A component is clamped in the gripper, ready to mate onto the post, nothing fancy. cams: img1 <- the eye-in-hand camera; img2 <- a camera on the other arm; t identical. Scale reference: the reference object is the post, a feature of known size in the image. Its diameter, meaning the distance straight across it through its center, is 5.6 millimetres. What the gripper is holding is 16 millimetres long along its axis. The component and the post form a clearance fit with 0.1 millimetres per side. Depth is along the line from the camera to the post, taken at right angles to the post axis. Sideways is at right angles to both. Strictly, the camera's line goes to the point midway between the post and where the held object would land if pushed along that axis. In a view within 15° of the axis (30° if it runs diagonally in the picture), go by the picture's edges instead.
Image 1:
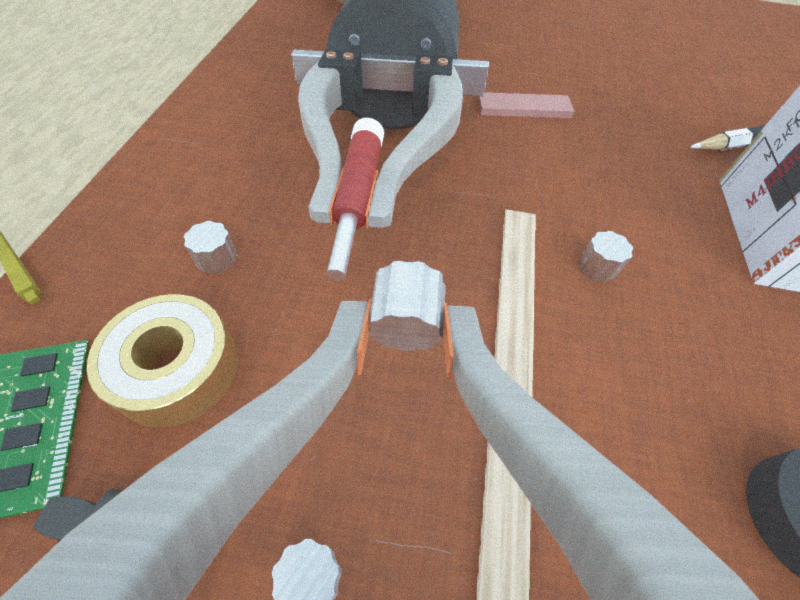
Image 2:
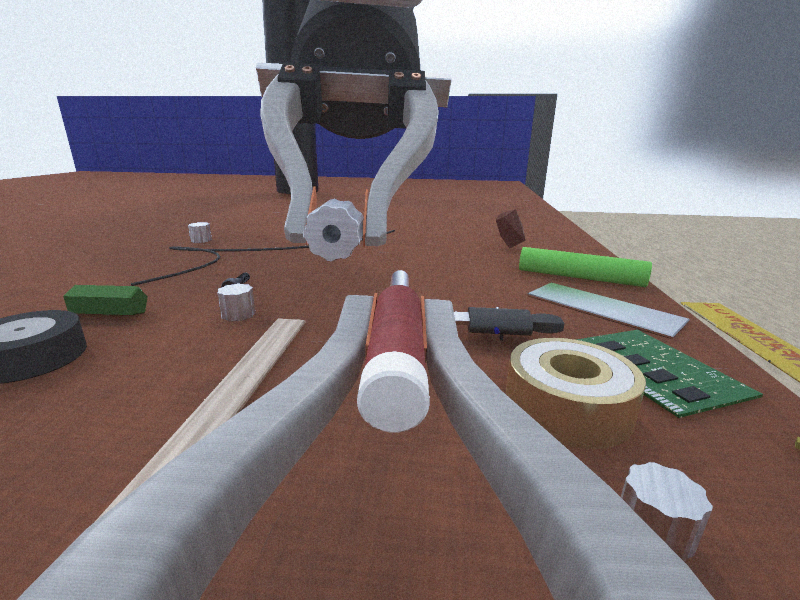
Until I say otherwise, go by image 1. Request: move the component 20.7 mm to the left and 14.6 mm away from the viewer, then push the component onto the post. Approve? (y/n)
Yes. It's already straight, so go ahead.
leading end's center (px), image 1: [410, 281]
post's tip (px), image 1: [336, 274]
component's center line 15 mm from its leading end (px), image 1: [404, 331]
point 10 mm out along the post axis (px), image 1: [329, 303]
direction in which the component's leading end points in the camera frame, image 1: [0.11, -0.84, 0.52]
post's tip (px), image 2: [400, 279]
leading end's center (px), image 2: [331, 234]
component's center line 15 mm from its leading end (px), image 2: [338, 225]
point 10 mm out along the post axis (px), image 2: [400, 270]
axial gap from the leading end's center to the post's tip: 7.8 mm
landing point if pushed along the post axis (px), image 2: [327, 239]
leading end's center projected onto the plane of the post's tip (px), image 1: [413, 258]
